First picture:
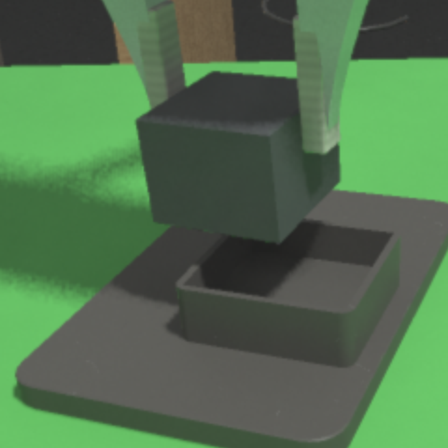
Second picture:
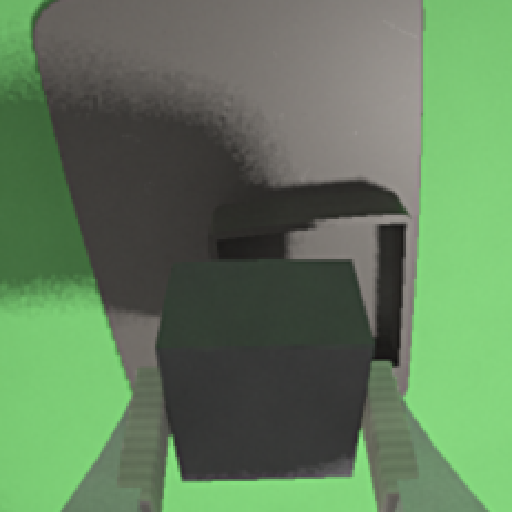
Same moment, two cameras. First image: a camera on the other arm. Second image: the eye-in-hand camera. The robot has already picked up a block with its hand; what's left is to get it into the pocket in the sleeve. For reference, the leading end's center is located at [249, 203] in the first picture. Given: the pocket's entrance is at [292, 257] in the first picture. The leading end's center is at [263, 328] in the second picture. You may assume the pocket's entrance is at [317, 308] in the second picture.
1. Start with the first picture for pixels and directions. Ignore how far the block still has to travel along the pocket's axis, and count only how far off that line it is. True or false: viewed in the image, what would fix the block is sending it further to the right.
True

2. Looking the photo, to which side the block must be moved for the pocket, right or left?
Right

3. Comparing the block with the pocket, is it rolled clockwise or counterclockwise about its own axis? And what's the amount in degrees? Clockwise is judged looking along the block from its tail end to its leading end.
clockwise, 5.8°

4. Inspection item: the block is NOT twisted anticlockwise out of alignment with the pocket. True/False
True

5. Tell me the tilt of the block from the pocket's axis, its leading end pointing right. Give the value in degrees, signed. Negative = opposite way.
2.1

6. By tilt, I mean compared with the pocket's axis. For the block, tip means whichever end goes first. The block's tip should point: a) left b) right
a

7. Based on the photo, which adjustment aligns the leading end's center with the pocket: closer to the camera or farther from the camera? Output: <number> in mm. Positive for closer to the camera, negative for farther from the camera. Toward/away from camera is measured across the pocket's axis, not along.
8.9

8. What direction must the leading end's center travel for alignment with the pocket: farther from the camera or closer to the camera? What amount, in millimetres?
closer, 8.9 mm

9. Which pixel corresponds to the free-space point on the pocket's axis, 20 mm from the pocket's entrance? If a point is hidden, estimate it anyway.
[289, 184]

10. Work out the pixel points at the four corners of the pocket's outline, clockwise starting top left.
[249, 215], [394, 232], [345, 309], [182, 284]

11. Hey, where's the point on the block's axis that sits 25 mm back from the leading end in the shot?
[239, 109]

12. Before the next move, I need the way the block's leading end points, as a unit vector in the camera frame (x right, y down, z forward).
[0.07, 0.83, 0.56]

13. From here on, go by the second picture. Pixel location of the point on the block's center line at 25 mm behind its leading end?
[265, 413]

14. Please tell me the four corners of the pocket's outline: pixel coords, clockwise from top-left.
[215, 240], [406, 222], [399, 366], [241, 384]

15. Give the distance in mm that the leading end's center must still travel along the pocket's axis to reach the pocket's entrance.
11.8 mm

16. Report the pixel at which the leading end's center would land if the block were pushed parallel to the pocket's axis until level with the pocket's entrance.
[261, 299]

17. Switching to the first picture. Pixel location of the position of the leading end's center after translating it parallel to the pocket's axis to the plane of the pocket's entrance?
[252, 244]
